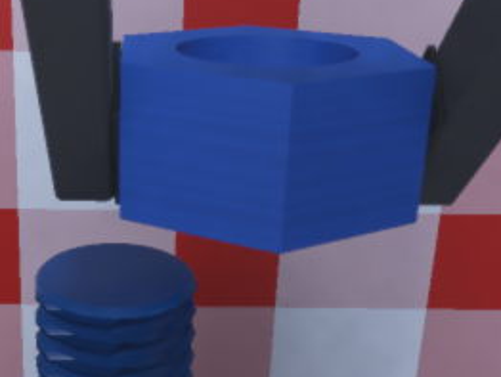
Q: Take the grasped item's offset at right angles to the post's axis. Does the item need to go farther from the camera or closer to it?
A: Closer to the camera, by 3.0 mm.
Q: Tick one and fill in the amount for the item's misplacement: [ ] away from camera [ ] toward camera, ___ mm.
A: Away from camera, 3.0 mm
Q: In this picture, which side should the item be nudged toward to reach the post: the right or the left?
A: It should be nudged toward the left.
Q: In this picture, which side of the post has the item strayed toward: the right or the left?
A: It has strayed toward the right.
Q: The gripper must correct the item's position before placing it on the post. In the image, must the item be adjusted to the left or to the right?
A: To the left
